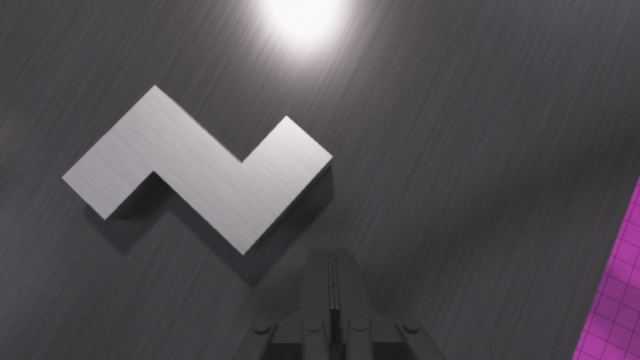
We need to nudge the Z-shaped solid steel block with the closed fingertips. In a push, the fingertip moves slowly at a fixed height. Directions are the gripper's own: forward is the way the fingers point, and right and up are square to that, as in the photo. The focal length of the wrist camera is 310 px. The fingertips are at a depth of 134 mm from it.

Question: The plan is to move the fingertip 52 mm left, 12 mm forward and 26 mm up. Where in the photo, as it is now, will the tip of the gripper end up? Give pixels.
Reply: (214, 206)

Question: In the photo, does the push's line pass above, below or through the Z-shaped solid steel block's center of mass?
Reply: Below it

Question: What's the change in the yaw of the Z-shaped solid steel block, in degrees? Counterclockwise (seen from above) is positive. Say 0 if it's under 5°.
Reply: -15

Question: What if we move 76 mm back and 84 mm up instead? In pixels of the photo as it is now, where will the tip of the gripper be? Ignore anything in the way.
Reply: (352, 27)
